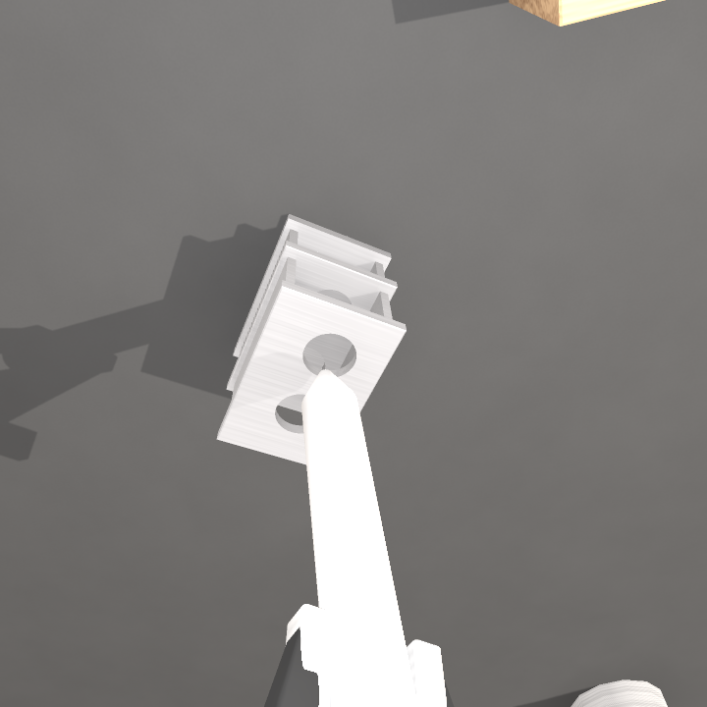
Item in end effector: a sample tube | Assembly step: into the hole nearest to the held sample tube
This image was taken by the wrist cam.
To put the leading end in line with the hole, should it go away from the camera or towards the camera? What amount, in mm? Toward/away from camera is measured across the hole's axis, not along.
2.4 mm towards
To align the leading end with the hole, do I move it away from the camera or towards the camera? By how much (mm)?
2.4 mm towards
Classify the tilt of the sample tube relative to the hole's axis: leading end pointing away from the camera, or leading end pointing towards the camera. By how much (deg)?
1° towards
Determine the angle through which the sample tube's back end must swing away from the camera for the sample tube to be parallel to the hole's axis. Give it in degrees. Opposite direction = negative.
-1
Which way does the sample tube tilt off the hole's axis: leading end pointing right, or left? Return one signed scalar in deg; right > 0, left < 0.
-4
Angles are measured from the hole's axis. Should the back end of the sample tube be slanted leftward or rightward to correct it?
It should be slanted leftward.
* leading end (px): [325, 374]
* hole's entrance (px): [329, 356]
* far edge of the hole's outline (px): [330, 377]
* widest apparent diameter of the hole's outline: 54 px
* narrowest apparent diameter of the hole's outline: 44 px
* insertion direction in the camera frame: [-0.04, -0.56, 0.82]
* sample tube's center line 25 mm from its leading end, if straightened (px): [325, 428]
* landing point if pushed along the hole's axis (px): [325, 362]
